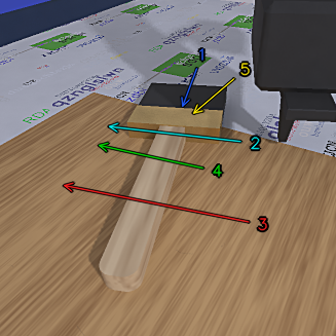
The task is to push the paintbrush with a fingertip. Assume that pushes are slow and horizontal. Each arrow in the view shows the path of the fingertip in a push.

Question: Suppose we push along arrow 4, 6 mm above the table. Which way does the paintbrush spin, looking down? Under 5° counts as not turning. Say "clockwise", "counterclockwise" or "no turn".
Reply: clockwise
